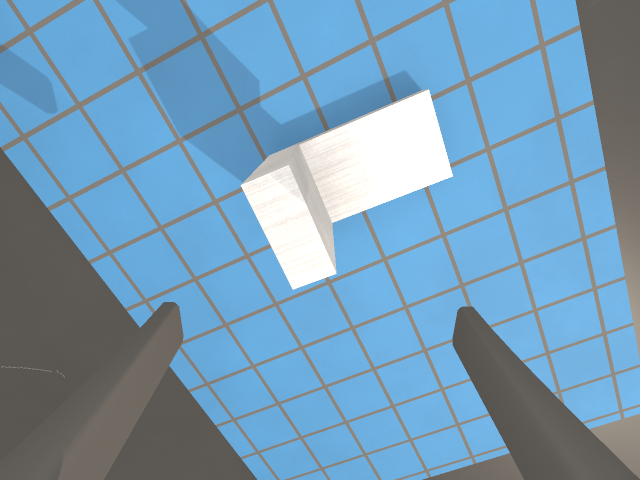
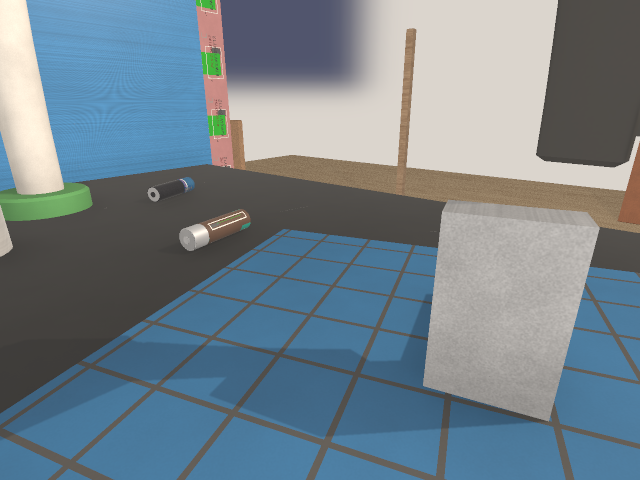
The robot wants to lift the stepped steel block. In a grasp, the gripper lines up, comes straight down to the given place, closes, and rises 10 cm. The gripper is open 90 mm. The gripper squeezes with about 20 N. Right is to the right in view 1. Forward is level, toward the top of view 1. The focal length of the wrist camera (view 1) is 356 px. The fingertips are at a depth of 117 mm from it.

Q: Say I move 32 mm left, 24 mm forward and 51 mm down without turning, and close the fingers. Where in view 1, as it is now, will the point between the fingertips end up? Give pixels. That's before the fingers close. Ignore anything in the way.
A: [246, 210]

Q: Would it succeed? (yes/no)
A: yes
